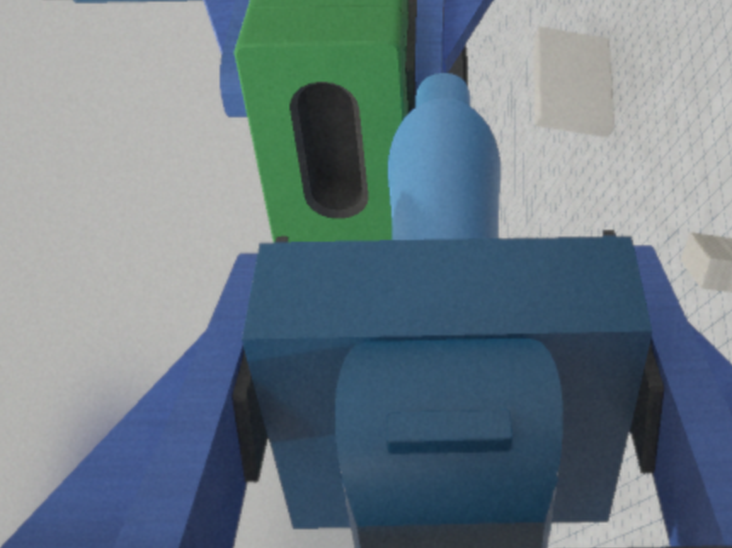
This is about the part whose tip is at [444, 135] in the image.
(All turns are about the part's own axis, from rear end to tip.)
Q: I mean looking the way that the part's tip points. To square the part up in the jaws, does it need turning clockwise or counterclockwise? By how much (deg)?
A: 0 degrees
